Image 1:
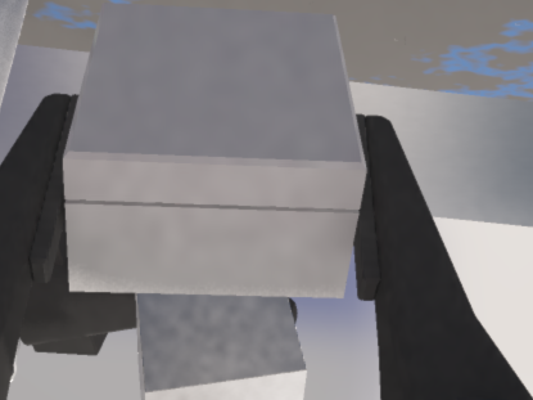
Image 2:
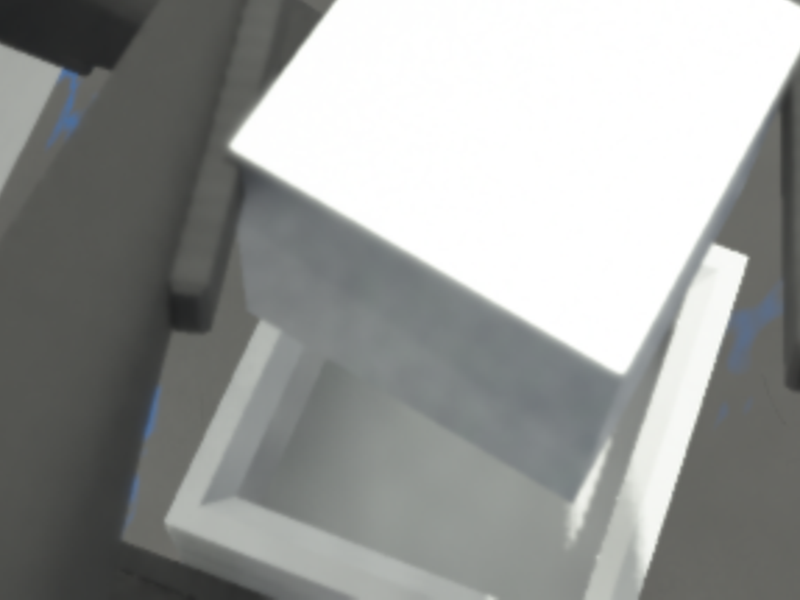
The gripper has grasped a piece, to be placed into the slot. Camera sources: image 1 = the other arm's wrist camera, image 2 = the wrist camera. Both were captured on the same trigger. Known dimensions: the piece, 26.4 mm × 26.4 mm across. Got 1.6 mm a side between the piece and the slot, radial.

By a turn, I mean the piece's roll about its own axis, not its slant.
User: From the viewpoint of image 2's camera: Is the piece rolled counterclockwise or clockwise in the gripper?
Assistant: clockwise
